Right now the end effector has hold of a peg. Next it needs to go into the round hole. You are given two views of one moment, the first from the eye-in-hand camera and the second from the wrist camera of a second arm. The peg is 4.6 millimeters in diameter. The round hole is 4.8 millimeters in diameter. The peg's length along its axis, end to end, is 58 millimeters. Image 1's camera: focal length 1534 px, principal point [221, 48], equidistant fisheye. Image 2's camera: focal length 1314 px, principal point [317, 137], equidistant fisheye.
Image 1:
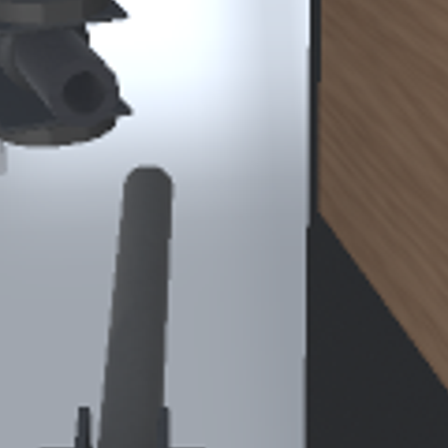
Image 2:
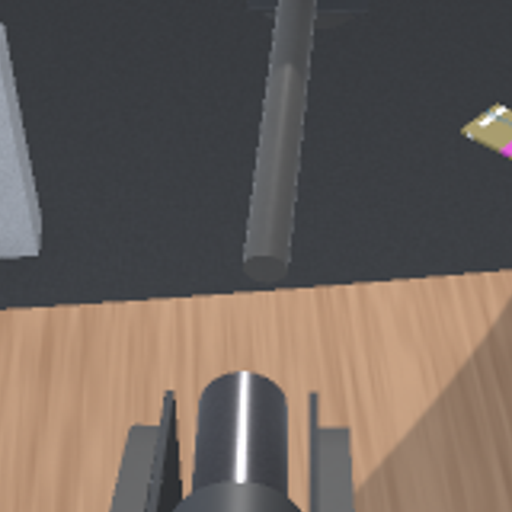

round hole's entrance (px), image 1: [84, 93]
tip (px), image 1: [148, 186]
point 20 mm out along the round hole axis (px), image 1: [144, 162]
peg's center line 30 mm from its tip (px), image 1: [134, 380]
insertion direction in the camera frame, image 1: [-0.36, -0.30, 0.88]
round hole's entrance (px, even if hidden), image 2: [242, 407]
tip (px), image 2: [265, 269]
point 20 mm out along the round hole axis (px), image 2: [248, 282]
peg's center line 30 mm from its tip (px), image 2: [290, 61]
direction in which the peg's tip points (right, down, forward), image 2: [-0.07, 0.73, -0.67]
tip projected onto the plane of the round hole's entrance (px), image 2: [262, 404]
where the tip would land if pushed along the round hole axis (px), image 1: [82, 108]

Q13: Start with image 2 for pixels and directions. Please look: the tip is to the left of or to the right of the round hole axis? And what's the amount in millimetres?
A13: right, 1.7 mm

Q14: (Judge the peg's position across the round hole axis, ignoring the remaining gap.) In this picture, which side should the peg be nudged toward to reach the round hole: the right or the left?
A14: It should be nudged toward the left.

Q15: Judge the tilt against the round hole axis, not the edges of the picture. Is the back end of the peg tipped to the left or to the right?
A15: right

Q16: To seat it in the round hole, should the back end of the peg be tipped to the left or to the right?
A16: left

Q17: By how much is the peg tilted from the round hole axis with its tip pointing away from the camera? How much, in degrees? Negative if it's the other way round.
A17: 21

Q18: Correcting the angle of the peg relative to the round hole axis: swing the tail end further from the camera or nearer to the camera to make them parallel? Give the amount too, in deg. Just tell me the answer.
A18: further, 21°

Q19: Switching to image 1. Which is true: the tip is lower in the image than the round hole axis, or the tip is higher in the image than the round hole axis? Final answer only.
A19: lower

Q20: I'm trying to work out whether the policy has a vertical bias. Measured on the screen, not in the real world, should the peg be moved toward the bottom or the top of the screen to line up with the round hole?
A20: Top
